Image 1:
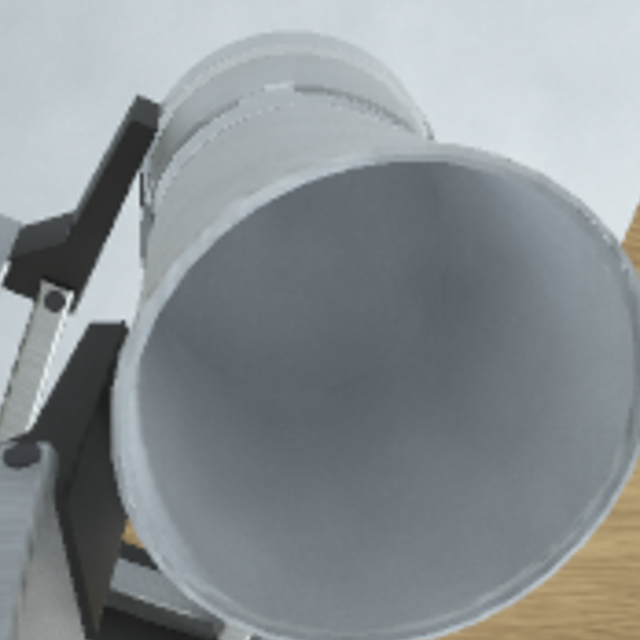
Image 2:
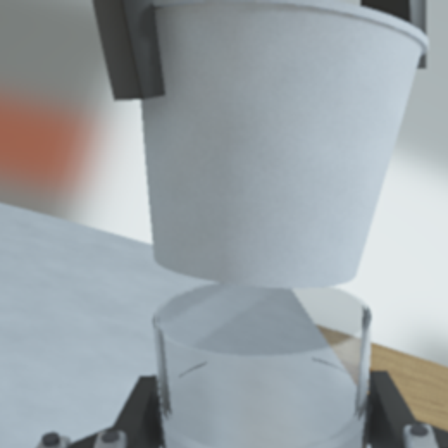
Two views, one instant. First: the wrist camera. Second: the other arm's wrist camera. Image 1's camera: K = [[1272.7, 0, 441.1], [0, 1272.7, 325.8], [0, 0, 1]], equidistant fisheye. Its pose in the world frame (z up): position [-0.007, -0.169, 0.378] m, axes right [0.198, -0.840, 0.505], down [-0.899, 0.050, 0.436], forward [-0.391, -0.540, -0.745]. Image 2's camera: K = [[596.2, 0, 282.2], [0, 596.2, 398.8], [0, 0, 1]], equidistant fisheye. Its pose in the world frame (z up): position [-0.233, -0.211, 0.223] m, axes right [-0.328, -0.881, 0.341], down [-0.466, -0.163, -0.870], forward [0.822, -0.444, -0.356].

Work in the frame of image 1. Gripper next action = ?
Tilt the held part's tail end 8° left, pivoting on its leading end. Move the held part 3 mm farther from the camera. Then slide it straight in.
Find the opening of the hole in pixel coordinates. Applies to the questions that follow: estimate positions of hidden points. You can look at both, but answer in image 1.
(300, 242)
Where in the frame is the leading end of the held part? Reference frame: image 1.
(302, 255)
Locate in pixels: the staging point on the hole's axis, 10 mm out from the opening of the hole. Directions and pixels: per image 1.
(303, 263)
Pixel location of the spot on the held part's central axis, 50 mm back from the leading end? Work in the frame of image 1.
(374, 381)
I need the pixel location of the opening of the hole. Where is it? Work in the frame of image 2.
(262, 310)
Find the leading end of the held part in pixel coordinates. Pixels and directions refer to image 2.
(255, 261)
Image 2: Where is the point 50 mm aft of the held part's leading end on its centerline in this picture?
(274, 73)
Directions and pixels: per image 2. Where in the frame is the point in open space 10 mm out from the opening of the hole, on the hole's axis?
(261, 275)
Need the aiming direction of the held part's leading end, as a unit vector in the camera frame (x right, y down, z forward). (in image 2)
[-0.10, 0.90, 0.42]
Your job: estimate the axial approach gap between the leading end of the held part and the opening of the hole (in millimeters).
13 mm
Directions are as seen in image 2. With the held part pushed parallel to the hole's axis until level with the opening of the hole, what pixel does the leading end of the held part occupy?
(256, 307)
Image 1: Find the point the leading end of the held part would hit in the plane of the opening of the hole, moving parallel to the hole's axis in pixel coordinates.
(298, 228)
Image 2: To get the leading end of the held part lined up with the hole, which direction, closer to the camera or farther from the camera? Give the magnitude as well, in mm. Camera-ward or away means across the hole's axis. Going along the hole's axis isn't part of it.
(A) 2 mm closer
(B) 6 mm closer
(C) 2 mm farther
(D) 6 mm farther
A
